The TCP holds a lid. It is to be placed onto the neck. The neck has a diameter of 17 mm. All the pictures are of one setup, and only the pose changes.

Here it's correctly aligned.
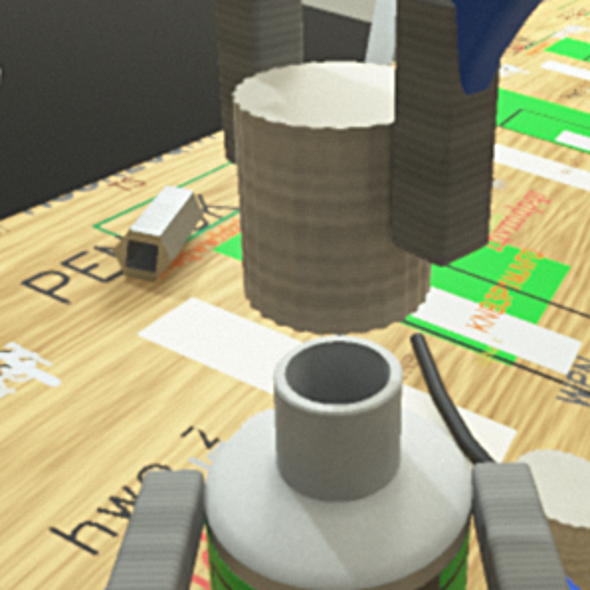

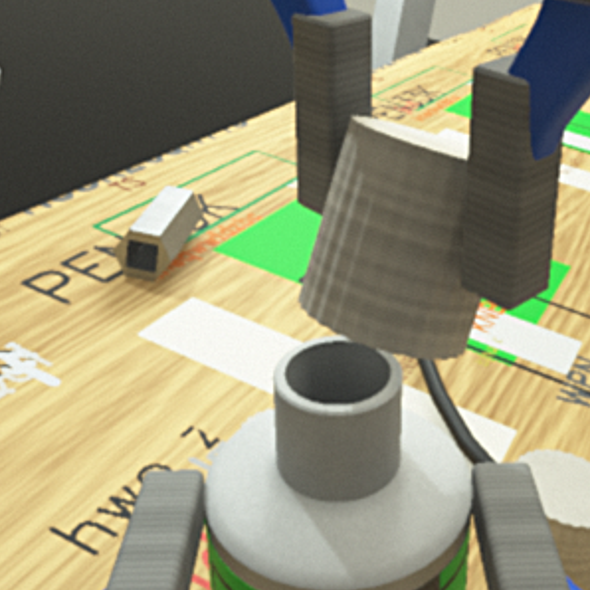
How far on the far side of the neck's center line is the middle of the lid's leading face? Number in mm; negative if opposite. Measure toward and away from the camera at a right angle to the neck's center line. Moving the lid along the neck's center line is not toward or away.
4.6
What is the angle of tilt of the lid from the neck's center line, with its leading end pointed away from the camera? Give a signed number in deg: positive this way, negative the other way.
-15
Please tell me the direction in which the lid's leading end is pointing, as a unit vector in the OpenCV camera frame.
[-0.28, 0.95, 0.12]

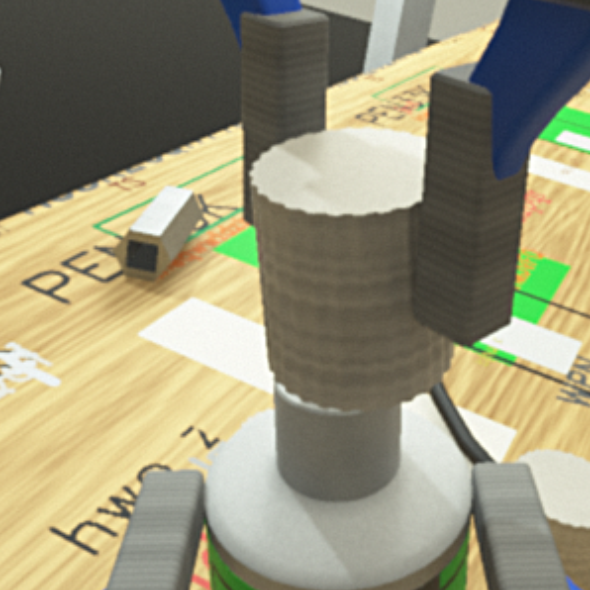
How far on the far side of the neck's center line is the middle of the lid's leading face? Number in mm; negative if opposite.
-3.4
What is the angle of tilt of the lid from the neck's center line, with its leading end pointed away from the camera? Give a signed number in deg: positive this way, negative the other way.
1
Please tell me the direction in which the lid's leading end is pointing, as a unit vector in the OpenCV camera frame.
[0.03, 0.91, 0.42]
